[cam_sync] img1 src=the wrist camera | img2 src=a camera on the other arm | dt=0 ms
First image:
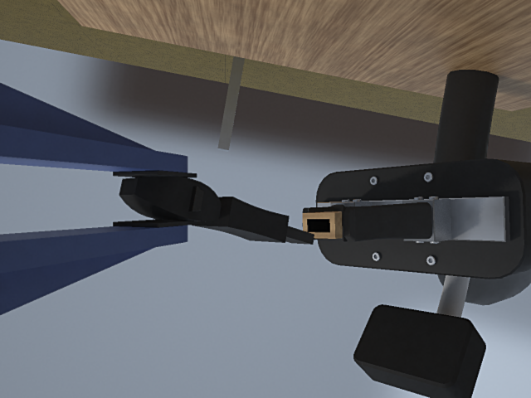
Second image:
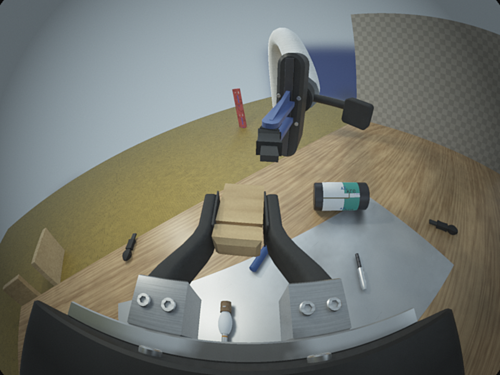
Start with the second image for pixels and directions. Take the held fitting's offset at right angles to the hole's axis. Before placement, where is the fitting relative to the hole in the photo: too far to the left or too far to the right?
It's too far to the right.

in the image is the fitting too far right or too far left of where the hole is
too far right

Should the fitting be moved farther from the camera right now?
Yes

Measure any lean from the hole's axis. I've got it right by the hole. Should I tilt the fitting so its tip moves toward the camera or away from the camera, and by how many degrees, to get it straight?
Tip away from the camera, 14°

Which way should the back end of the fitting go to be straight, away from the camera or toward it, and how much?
Toward the camera, 14 degrees.

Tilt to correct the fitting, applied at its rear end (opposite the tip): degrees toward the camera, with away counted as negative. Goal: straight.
14°
